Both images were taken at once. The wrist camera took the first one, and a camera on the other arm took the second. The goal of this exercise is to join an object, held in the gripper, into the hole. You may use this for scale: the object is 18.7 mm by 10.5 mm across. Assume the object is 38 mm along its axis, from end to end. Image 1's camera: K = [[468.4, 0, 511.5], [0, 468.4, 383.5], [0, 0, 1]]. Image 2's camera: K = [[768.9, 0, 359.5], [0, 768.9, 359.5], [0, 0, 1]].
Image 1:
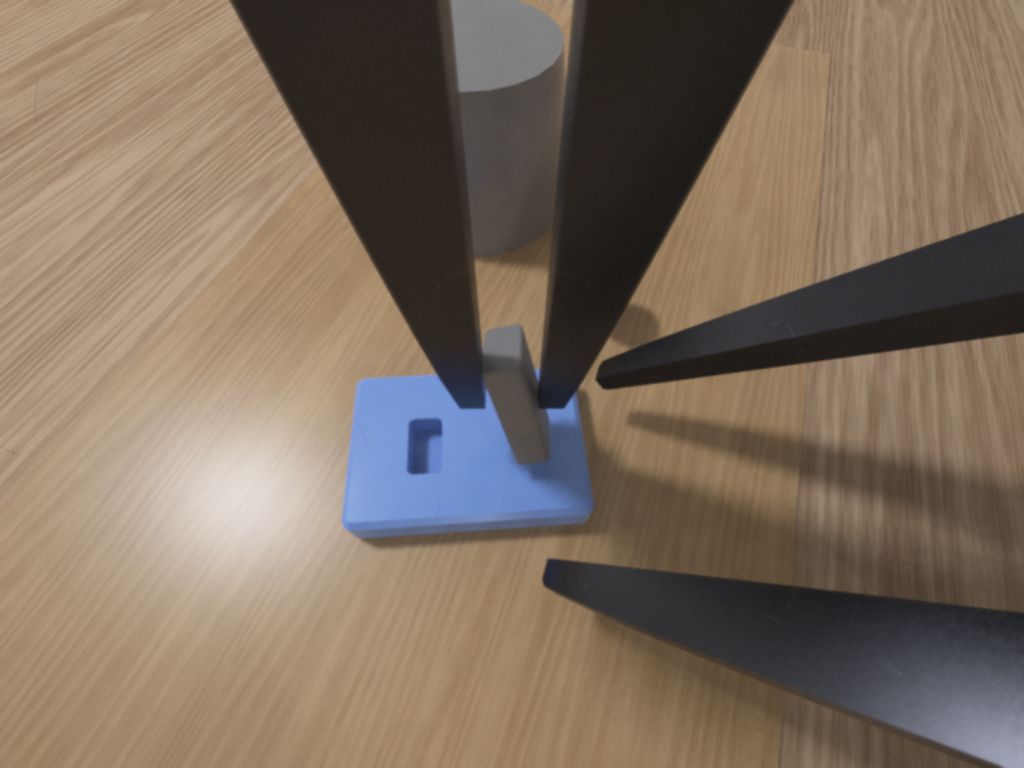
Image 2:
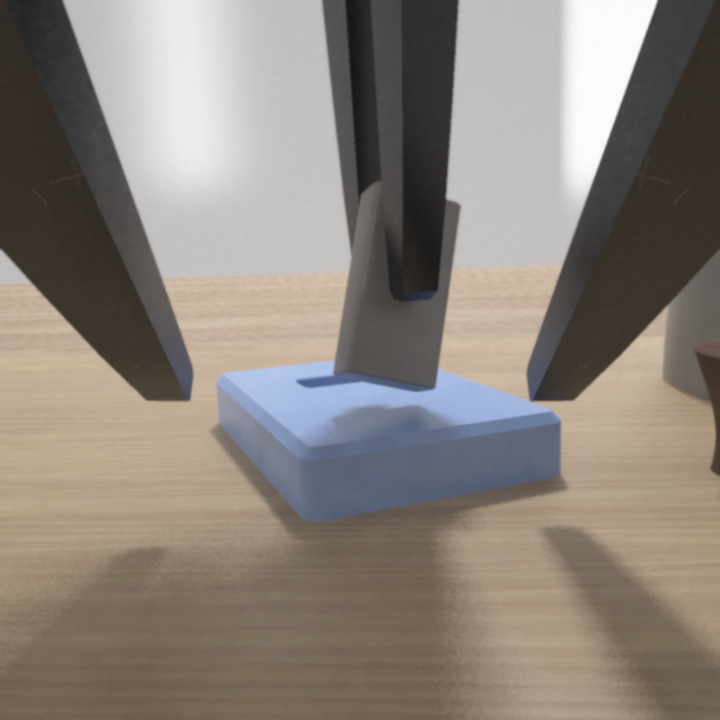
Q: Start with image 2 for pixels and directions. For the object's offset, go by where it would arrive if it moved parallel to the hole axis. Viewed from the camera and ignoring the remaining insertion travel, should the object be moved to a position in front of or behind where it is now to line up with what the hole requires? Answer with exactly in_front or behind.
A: behind

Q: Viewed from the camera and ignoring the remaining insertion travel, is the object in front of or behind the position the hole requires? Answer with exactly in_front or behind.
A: in_front

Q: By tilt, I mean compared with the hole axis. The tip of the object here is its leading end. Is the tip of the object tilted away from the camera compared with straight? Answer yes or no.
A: no

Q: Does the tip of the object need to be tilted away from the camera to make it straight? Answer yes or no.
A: yes

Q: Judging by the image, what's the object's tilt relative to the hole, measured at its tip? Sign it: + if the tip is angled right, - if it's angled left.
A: -11°

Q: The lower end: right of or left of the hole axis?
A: right

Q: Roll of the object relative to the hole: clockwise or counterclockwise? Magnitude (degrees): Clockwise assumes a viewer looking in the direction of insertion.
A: clockwise, 4°
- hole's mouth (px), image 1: (425, 445)
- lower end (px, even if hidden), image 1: (533, 439)
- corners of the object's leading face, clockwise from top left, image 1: (518, 420), (547, 416), (549, 461), (517, 465)
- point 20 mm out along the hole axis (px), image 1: (414, 417)
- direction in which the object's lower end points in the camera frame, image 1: [0.25, 0.71, 0.66]
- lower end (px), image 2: (383, 382)
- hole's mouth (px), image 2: (338, 379)
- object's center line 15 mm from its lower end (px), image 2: (394, 307)
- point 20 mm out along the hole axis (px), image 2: (334, 295)
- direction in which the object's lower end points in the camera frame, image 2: [-0.15, 0.98, -0.15]
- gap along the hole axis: 6 mm
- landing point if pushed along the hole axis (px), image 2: (384, 412)
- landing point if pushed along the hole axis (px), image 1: (532, 447)

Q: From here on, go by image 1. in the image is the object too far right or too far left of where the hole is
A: too far right

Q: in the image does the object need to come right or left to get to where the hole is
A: left
